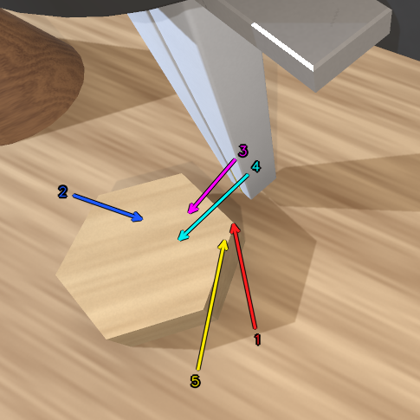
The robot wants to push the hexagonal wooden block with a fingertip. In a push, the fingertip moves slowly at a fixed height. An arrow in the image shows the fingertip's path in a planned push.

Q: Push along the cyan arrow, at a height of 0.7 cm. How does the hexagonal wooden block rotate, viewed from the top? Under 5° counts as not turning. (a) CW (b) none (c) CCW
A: b
